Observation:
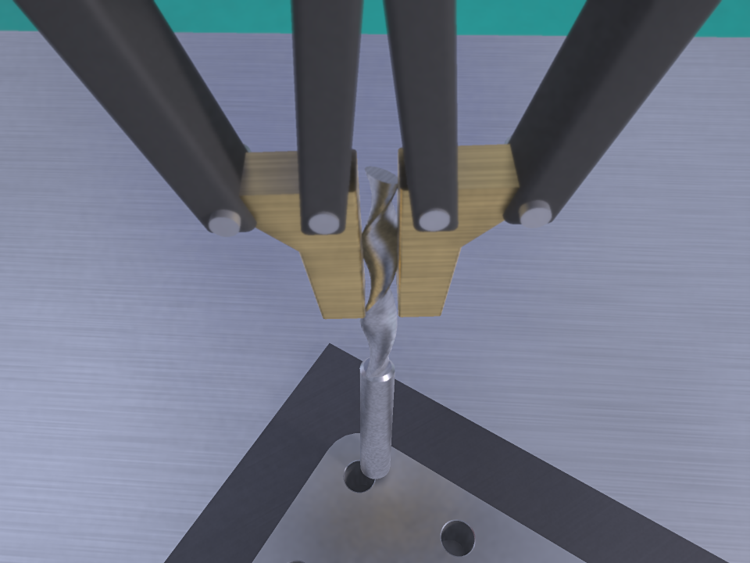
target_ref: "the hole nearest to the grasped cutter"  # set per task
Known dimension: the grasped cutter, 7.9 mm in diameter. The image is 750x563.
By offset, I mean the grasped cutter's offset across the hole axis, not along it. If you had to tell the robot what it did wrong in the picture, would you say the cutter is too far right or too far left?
I'd say it's too far right.
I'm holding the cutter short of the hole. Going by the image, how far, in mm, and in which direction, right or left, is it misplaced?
4.4 mm, right
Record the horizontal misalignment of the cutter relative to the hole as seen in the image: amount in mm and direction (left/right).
4.4 mm right
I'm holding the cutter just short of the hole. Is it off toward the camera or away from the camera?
It's off away from the camera.
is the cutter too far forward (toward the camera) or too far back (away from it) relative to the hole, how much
too far back, 1.5 mm
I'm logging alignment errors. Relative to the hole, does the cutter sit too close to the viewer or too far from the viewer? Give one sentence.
It sits too far from the viewer.
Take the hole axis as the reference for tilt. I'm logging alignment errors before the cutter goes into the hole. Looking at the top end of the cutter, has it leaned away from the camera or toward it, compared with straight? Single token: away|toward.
away
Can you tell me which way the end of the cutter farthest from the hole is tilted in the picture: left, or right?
Right
